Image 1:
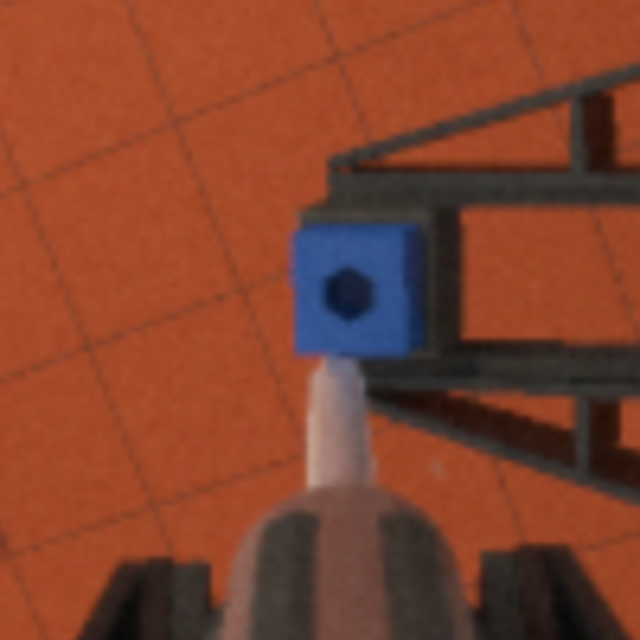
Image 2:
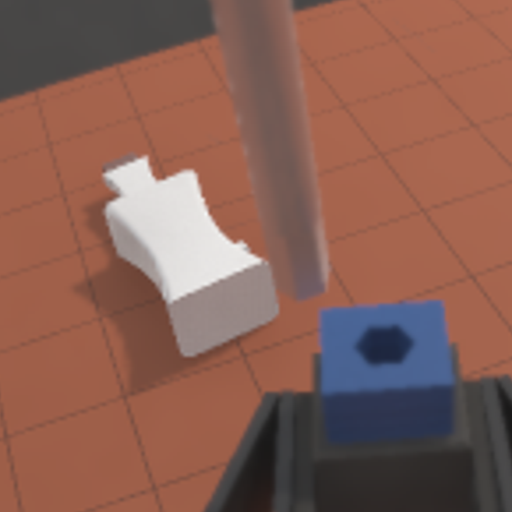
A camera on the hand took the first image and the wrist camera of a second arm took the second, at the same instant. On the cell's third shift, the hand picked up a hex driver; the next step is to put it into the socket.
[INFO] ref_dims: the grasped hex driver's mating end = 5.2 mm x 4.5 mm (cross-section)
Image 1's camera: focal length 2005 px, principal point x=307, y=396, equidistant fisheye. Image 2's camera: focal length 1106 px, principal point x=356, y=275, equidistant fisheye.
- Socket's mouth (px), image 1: x=348, y=294
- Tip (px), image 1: x=337, y=380
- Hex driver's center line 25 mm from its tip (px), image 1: x=339, y=437
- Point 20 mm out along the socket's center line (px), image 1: x=295, y=326
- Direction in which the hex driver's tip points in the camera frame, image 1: [0.01, -0.20, 0.98]
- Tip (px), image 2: x=303, y=280
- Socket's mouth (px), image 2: x=384, y=345
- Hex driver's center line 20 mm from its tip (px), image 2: x=274, y=130
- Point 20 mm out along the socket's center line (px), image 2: x=371, y=175
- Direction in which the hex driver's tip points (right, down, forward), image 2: [0.07, 0.56, 0.83]
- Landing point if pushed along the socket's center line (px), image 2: x=313, y=358
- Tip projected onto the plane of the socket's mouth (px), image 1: x=361, y=361

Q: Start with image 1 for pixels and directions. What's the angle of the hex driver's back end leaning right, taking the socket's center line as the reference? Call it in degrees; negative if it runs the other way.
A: 14

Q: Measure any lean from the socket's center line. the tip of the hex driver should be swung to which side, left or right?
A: right

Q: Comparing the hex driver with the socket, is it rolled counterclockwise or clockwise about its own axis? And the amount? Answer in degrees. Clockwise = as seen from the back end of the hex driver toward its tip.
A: 20° counterclockwise

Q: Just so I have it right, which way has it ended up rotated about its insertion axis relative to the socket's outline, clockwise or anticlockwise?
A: Anticlockwise

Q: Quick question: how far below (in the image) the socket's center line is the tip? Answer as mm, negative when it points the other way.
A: 6.7

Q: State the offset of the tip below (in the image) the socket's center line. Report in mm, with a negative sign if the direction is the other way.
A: 6.7
